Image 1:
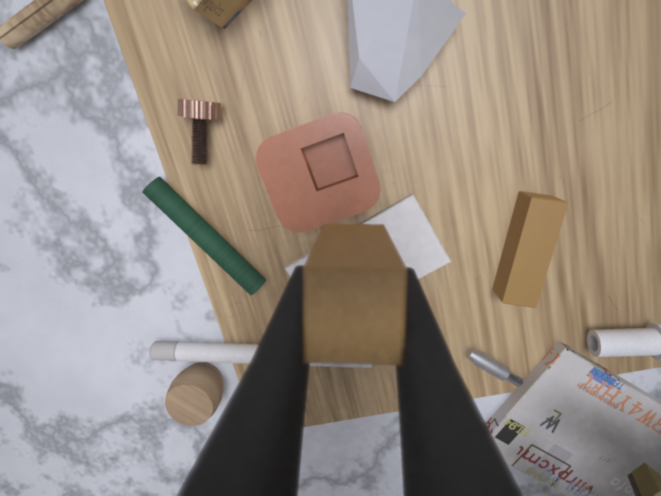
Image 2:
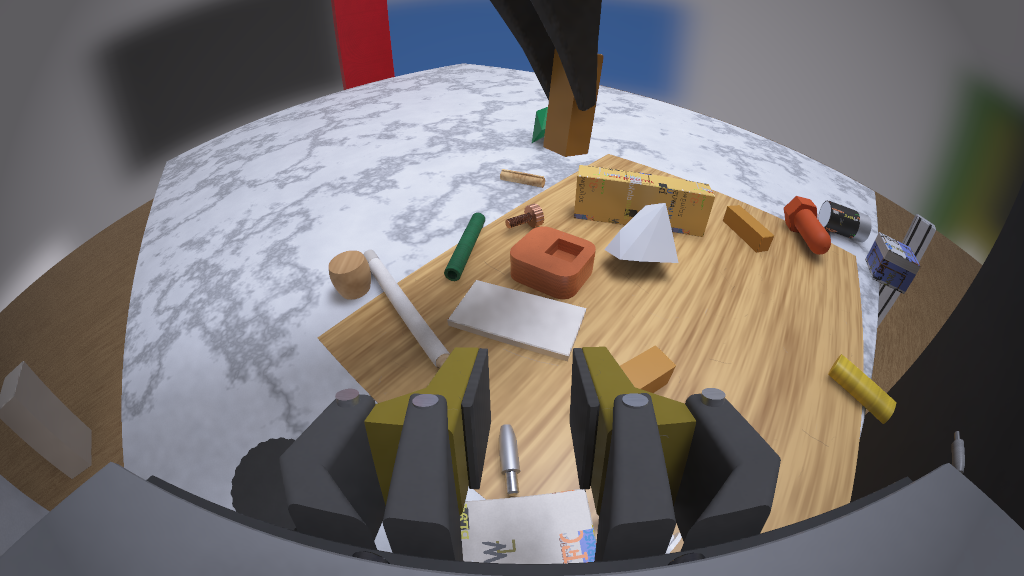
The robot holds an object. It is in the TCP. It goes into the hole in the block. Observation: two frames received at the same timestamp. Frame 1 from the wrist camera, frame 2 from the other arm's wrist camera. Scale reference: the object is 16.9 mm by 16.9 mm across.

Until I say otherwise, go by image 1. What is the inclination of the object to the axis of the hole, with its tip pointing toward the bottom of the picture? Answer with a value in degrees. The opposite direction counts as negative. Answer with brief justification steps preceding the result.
Tip at (353, 252)
50 mm back along its center line: (354, 310)
If it were straight, that would be at (351, 340)
The difference has a component of 28.9 px toward the top of the picture
At about 5.12 px/mm, that's 28.9 / 5.12 = 5.6 mm
Its tail end leans asin(5.6 / 50) = 6° that way, so its tip points toward the bottom of the picture
Answer: 6
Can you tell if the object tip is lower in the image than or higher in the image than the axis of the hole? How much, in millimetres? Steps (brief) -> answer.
Tip at (353, 252), hole at (329, 162)
Gap along the axis ≈ 78.6 mm
Pushed straight in, it lands at (354, 199)
Its miss has a component of 36.7 px toward the bottom of the picture
Scale that way ≈ 2.19 px/mm
Offset = 36.7 / 2.19 = 16.8 mm
Answer: 16.8 mm lower
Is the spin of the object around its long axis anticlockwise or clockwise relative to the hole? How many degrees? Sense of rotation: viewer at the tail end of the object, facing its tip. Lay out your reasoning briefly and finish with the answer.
Across its tip, its midline runs from (325, 252) to (380, 253)
Matched to the hole, that would run from (327, 261) to (379, 244)
So it's rolled about 20° clockwise
Answer: 20° clockwise
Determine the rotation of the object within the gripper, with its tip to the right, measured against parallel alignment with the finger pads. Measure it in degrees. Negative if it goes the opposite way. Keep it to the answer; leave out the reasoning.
0
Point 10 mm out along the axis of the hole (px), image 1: (328, 165)
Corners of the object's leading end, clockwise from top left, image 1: (326, 225), (381, 225), (380, 279), (325, 278)
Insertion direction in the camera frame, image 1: [0.06, -0.30, 0.95]
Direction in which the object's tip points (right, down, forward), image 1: [0.05, -0.19, 0.98]
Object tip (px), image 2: (565, 150)
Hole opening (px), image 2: (564, 249)
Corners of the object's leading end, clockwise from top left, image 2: (544, 147), (565, 145), (586, 154), (565, 157)
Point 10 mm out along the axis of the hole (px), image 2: (565, 237)
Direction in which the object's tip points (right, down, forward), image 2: [-0.08, 0.79, 0.61]
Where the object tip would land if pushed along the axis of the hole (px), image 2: (557, 267)
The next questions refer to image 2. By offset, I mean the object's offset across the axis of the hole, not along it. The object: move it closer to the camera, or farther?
Farther
